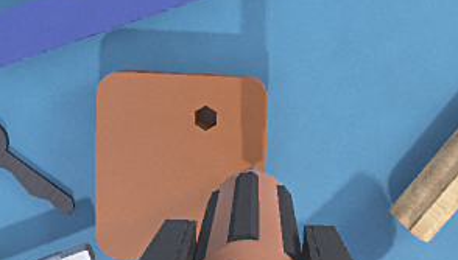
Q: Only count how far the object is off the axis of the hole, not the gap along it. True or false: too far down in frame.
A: True
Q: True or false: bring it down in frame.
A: False
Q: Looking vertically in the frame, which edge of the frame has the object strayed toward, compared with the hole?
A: The bottom edge
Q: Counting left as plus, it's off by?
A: -16.6 mm
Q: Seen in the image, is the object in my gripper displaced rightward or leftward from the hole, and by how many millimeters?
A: Rightward, 16.6 mm
